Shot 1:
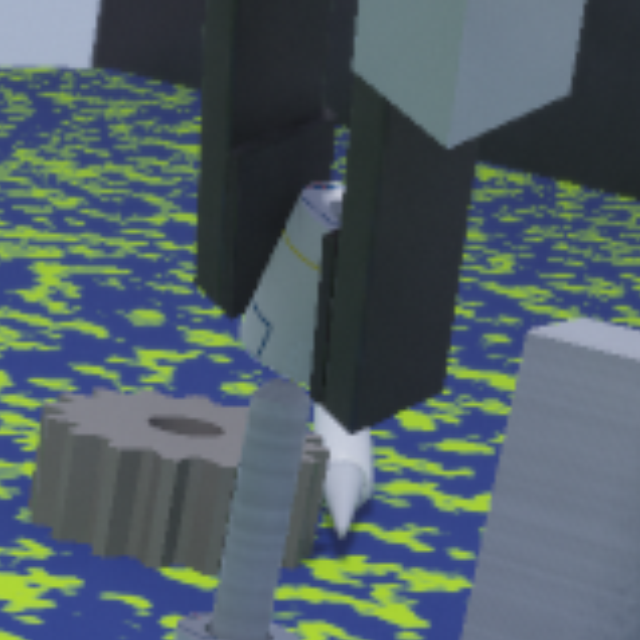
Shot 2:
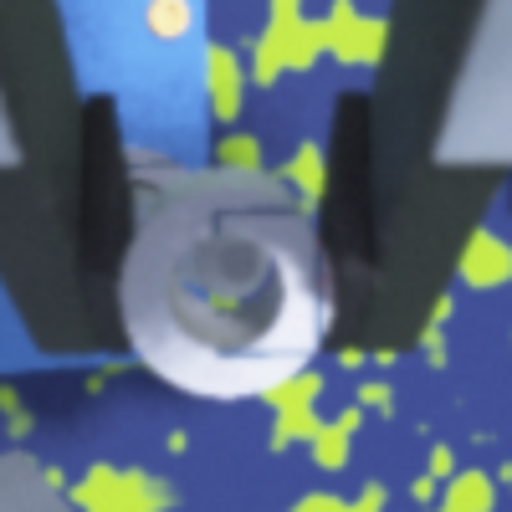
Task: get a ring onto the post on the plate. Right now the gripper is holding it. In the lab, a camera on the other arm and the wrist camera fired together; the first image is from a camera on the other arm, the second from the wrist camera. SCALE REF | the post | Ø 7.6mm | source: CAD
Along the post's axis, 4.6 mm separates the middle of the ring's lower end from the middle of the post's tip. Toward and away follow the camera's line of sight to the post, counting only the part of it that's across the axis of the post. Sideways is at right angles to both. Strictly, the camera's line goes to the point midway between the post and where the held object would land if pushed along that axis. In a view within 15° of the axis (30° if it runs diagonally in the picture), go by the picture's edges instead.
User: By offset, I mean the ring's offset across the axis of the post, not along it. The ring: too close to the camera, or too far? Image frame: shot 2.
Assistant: Too close
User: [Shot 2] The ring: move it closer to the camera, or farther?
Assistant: Farther
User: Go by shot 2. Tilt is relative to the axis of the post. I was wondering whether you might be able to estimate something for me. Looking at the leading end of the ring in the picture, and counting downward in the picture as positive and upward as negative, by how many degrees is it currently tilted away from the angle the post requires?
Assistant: -8°
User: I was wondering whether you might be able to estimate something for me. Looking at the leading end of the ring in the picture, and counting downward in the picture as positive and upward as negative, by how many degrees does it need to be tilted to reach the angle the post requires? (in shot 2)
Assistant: +8°
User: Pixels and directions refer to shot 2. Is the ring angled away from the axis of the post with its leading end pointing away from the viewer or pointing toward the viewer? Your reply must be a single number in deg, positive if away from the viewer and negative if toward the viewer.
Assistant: +19
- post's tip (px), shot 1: [284, 383]
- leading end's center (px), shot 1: [299, 353]
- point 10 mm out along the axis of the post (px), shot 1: [298, 305]
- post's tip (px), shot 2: [239, 262]
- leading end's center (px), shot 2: [226, 256]
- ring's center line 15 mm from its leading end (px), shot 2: [226, 283]
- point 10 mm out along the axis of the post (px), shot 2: [279, 279]
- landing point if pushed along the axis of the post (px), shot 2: [209, 249]
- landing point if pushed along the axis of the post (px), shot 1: [292, 389]
